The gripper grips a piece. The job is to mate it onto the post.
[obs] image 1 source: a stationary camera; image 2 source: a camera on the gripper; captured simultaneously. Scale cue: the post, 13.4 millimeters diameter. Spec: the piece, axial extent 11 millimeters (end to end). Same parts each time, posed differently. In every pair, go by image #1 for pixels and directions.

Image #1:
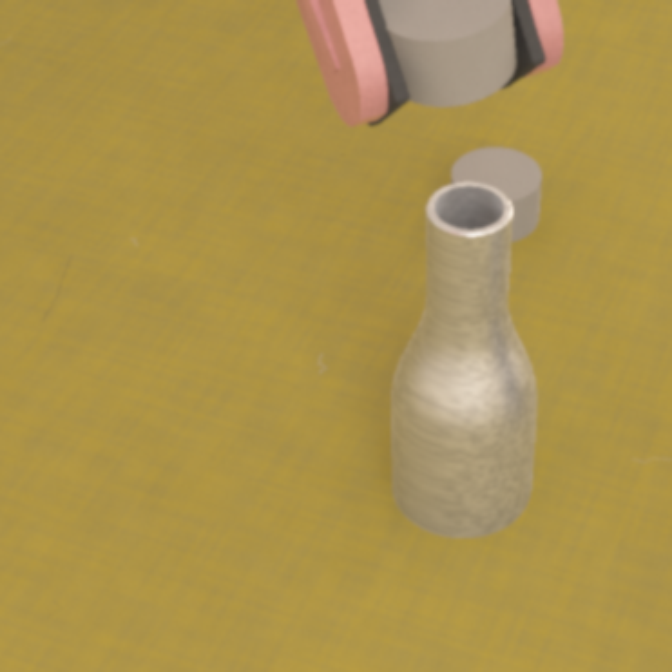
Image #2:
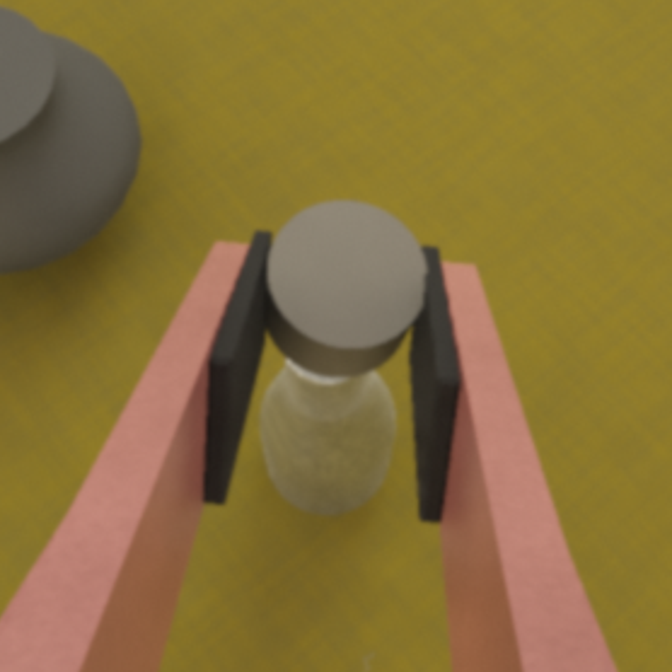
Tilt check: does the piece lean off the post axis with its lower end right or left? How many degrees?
Right, 6°

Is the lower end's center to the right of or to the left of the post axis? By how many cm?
Left, 0.3 cm

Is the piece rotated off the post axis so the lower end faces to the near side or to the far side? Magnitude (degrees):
Far side, 3°

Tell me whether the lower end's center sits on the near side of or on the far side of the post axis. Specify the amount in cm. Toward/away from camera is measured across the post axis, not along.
Far side, 0.3 cm
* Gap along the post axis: 2.3 cm

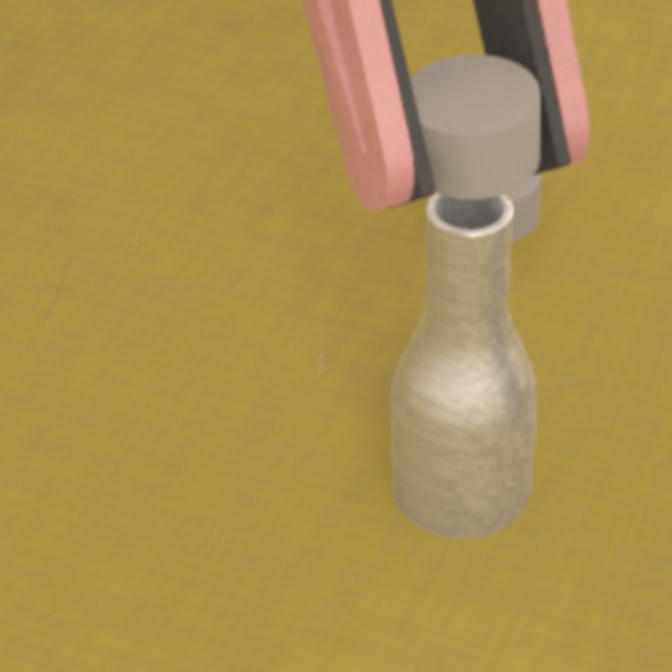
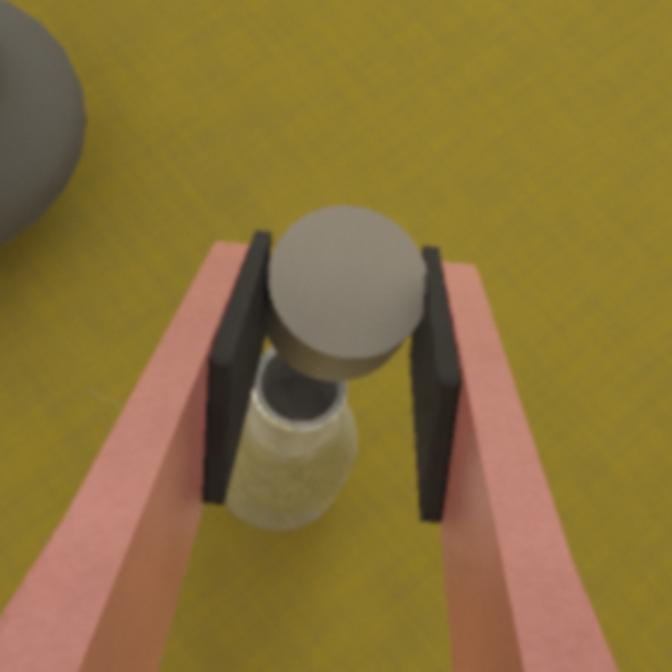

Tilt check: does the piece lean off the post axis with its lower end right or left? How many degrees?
Right, 3°

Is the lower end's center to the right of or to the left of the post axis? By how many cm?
0.0 cm

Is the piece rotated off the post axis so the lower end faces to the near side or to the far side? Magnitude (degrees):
Far side, 2°

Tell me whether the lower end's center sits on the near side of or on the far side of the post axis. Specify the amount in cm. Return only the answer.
Near side, 0.7 cm
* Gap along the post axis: 1.4 cm
